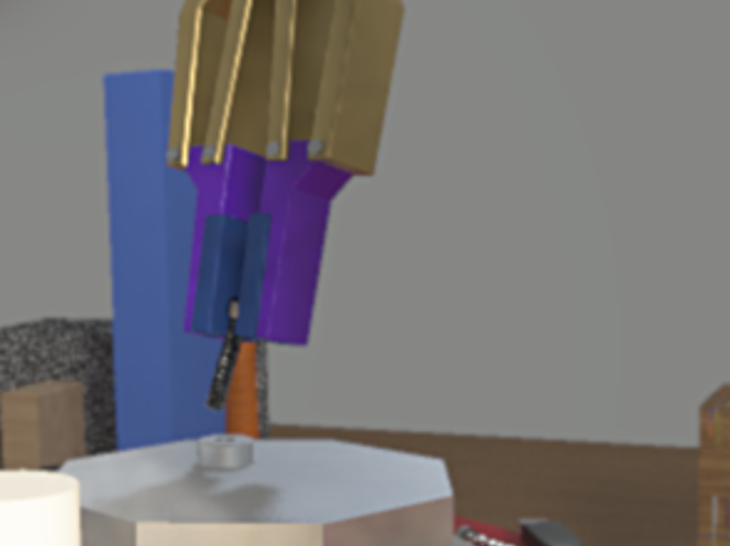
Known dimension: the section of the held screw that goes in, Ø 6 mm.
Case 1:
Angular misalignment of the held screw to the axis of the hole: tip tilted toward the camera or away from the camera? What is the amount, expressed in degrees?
Hard to tell from this view: probably between 11 degrees toward and 20 degrees away. I'd look again from closer, or from another side.
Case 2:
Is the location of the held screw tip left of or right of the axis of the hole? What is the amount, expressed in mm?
3.2 mm left
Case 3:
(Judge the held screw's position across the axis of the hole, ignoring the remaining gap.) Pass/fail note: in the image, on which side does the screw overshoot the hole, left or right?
Left
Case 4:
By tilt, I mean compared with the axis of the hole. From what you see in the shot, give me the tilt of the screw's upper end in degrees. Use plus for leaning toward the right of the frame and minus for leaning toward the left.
17°
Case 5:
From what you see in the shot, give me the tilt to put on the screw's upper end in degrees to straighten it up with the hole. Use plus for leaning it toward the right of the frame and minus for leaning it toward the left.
-17°
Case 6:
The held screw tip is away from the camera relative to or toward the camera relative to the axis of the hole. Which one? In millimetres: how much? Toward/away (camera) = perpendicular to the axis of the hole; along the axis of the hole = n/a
Hard to tell from this view: probably between 1.0 mm toward and 17.0 mm away. I'd look again from closer, or from another side.
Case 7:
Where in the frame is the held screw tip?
(213, 406)
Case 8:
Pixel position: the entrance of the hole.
(225, 439)
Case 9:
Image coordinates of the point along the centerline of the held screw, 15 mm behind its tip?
(226, 363)
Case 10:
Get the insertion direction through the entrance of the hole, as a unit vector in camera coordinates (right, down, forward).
[0.05, 0.99, 0.12]
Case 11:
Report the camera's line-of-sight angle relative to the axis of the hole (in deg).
79
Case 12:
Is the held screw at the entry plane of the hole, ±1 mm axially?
no
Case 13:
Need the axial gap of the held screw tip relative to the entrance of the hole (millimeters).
9.9
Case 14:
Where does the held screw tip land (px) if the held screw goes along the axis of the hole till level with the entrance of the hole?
(214, 438)
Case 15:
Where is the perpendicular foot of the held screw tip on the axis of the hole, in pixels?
(224, 408)
